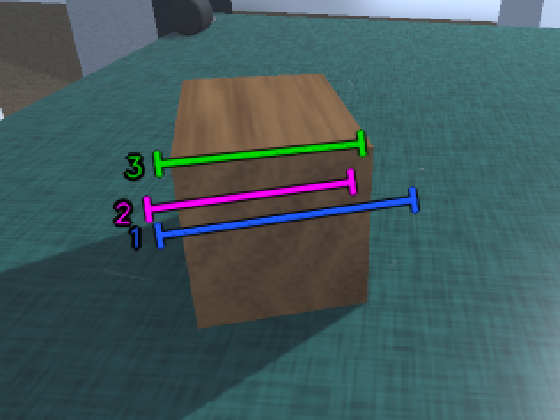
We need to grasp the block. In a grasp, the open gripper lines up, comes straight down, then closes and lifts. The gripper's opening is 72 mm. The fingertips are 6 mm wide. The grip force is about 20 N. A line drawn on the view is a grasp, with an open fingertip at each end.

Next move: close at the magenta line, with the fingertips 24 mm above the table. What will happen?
It's held firmly, and lifts cleanly.
